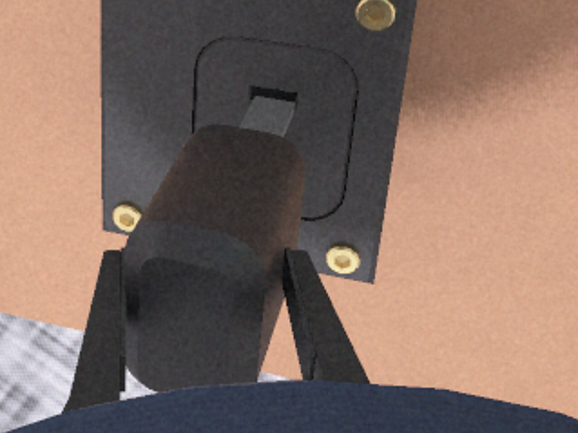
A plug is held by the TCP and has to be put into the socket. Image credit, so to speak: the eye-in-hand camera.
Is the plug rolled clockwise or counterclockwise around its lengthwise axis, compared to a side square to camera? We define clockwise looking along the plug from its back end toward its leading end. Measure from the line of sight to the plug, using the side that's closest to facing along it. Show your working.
Across its leading end, its midline runs from (252,134) to (291,141)
Square to the camera, that would run from (253,130) to (290,146)
So it's rolled about 17° counterclockwise
Answer: counterclockwise
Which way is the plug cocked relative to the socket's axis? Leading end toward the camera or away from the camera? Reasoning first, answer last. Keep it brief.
If it were straight, the plug would be seen about 32° from end-on
It's seen about 29° from end-on
Its back end leans 32 - 29 = 3° toward the camera, so its leading end points away from the camera
Answer: away
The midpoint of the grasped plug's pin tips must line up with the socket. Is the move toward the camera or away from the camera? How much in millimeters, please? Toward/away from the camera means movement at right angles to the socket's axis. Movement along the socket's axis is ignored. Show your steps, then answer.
Leading end at (272,138), socket at (270,131)
Gap along the axis ≈ 2.5 mm
Pushed straight in, it lands at (274,130)
Its miss has a component of 2.8 px toward the camera
Scale that way ≈ 5.3 px/mm
Offset = 2.8 / 5.3 = 0.5 mm
Answer: away, 0.5 mm
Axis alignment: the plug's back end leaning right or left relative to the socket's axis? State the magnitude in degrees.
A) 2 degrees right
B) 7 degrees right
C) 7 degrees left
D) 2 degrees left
D
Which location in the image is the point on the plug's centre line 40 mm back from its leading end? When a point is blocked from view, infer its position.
(206,283)
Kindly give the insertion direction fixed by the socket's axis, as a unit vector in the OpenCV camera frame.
[0.31, -0.44, 0.84]
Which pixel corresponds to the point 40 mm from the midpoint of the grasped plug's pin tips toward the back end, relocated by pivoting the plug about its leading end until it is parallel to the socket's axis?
(215,300)
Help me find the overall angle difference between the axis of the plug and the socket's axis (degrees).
4 degrees
